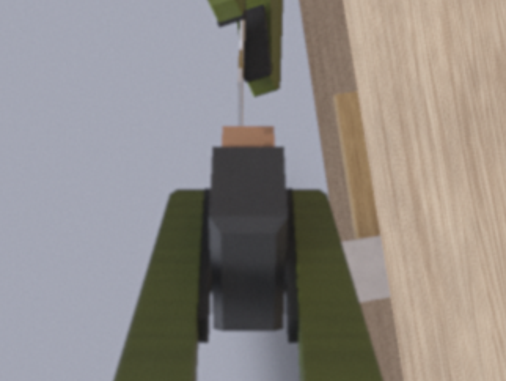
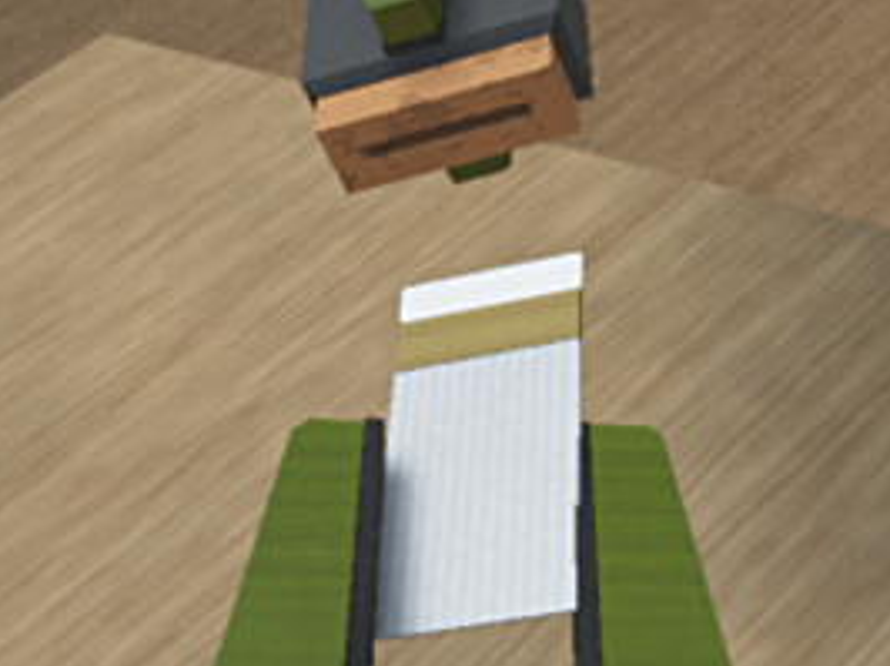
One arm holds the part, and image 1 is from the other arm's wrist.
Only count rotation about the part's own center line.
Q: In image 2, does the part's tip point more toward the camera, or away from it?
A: away

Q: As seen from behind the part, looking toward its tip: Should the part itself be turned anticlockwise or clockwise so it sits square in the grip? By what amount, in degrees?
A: 20° clockwise
